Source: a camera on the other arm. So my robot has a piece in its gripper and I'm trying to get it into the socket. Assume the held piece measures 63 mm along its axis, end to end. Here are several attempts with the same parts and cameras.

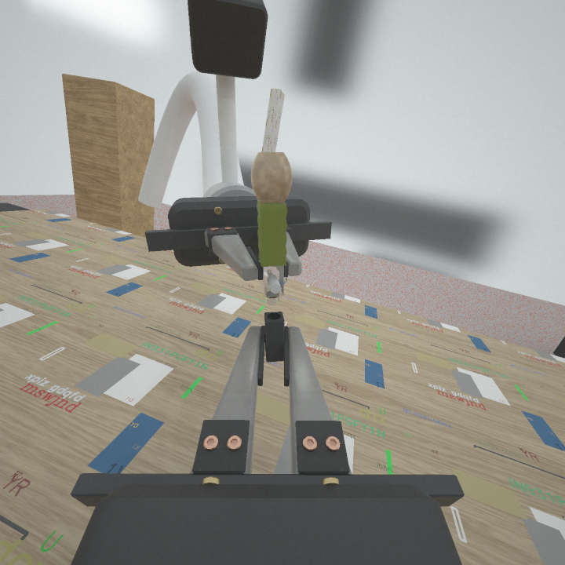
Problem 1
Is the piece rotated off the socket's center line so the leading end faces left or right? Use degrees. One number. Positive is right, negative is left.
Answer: 0

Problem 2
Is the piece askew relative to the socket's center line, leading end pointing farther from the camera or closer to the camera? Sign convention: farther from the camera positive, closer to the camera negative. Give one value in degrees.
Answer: 0

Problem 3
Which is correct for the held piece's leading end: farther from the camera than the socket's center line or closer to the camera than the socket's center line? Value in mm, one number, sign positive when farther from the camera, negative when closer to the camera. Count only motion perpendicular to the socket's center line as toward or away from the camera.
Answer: -2.3

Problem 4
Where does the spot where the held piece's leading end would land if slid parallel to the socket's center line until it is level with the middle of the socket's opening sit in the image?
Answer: (272, 318)

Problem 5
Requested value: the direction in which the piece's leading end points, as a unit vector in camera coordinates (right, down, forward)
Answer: [-0.01, 0.91, 0.42]

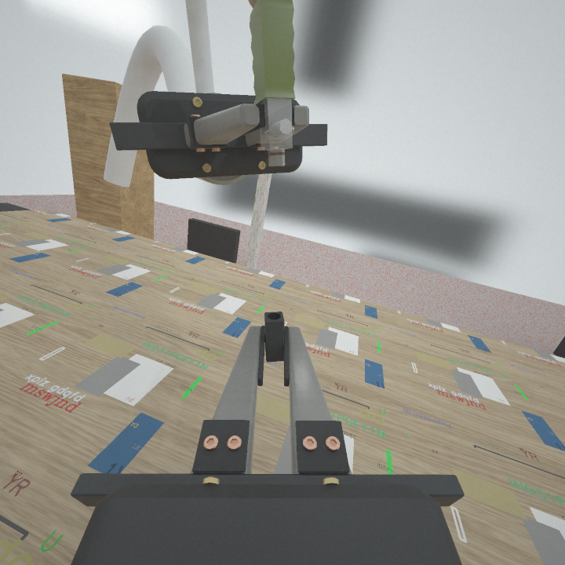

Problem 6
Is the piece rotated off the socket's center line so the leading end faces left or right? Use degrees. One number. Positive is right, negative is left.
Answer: 3

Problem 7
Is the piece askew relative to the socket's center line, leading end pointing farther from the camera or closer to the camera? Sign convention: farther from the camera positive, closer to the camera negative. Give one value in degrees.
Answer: 0

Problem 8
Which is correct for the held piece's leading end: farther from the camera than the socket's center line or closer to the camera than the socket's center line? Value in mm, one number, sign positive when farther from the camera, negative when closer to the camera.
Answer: -0.5

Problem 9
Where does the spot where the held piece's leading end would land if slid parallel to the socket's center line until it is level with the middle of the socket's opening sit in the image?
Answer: (277, 316)

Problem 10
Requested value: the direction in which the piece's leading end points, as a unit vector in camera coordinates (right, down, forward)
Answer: [0.04, 0.91, 0.42]
